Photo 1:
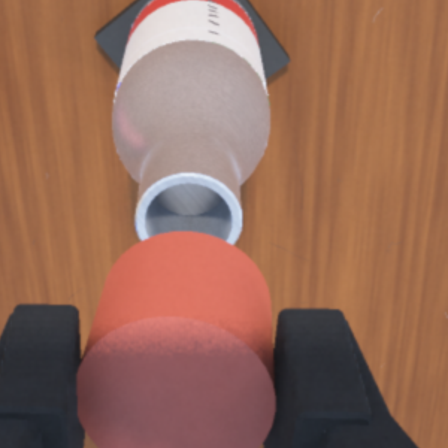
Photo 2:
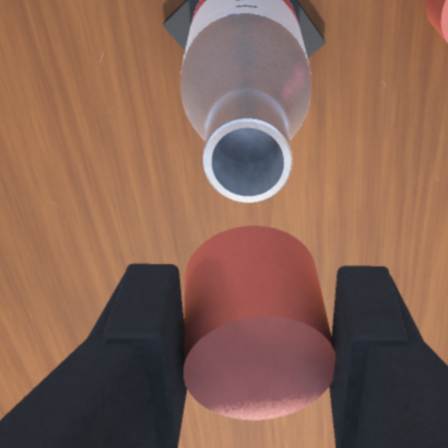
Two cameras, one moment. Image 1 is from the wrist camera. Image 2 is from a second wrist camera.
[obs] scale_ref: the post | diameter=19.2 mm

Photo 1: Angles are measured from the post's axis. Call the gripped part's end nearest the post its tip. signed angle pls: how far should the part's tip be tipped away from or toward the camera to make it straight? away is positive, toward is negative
-4.4°

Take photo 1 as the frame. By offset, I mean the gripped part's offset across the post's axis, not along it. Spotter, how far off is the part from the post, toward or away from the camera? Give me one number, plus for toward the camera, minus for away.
+5.9 mm

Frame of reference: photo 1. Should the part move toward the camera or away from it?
away

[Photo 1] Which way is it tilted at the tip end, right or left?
right

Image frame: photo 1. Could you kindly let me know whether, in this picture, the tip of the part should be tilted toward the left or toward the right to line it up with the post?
The tip should be tilted toward the left.
